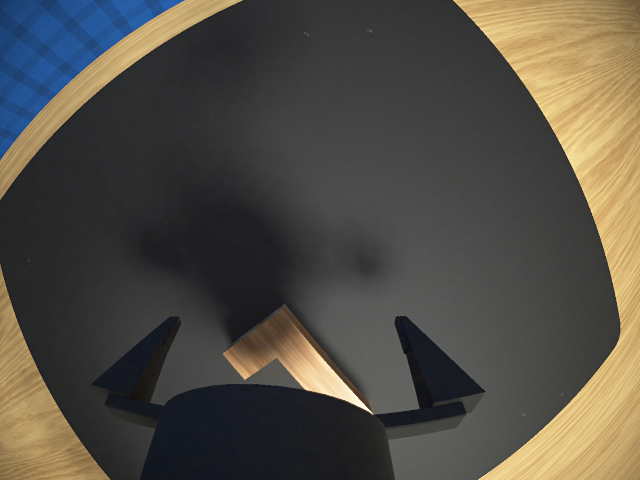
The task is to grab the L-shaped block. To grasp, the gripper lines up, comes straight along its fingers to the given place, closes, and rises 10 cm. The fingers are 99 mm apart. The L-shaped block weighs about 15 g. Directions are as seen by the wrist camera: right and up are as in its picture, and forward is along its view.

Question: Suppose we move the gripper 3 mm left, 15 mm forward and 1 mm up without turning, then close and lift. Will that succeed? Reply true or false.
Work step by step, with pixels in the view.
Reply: Open fingertips: (187, 310) and (380, 309)
Their height above the table: 9 mm
Way in: clear.
The fingers overlap it by 9 mm from their tips.
They meet a corner or a slope.
That's too steep for friction to hold.
Answer: false
